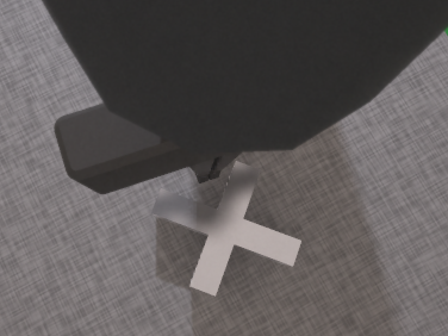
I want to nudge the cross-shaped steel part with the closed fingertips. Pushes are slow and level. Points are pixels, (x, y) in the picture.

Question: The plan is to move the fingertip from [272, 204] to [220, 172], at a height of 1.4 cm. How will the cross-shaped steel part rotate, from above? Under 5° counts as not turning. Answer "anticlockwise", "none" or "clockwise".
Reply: anticlockwise
